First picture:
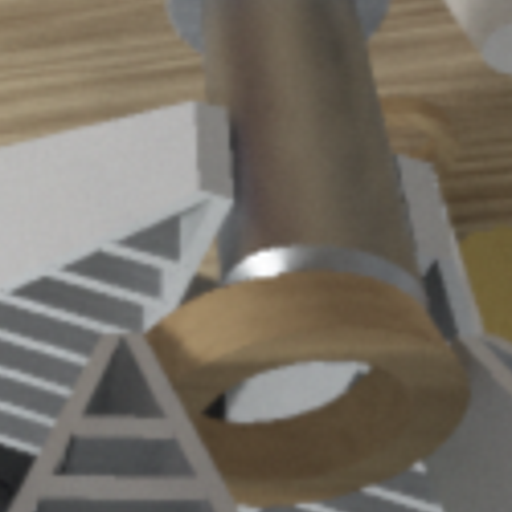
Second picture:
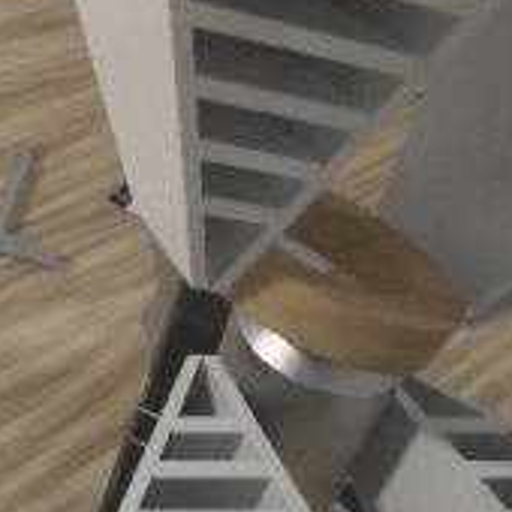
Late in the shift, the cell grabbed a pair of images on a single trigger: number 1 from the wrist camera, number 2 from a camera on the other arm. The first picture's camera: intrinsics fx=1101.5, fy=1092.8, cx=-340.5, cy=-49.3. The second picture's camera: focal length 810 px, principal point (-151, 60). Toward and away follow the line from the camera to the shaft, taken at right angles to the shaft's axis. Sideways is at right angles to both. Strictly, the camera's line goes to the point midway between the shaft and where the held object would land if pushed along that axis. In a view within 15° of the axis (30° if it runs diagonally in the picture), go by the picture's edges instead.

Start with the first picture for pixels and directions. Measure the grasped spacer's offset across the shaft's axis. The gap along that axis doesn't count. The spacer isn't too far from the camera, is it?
No, it isn't.
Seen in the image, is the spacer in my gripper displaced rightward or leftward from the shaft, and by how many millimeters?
Leftward, 4.8 mm
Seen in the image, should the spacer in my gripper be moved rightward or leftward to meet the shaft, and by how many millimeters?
Rightward, 4.8 mm
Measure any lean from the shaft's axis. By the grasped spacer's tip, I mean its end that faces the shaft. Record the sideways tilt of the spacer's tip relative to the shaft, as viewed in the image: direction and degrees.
Left, 18°
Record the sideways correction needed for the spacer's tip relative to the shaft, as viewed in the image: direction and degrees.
Right, 18°
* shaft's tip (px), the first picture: (323, 321)
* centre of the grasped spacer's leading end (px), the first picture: (270, 364)
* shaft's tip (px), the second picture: (323, 317)
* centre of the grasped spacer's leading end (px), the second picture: (292, 276)
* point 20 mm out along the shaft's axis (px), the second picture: (385, 175)
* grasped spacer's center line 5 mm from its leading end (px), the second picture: (316, 239)
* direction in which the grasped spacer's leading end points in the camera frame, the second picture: [-0.28, 0.87, 0.40]
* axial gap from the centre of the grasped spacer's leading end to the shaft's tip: 6.5 mm
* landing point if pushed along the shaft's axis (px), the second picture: (276, 319)
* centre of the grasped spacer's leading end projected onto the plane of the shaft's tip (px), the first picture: (264, 304)
